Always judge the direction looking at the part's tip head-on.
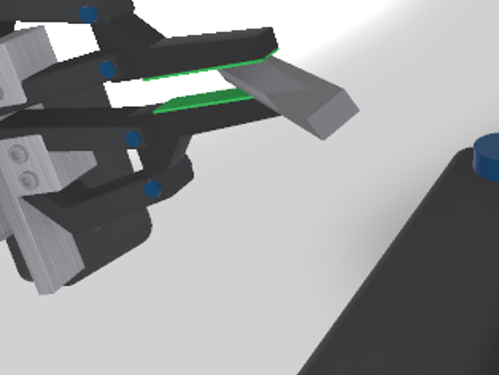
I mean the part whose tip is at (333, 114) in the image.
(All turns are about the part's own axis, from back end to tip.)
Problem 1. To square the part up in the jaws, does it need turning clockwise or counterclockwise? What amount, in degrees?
clockwise, 18.5°
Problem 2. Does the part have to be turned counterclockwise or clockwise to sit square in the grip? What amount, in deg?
clockwise, 18.5°
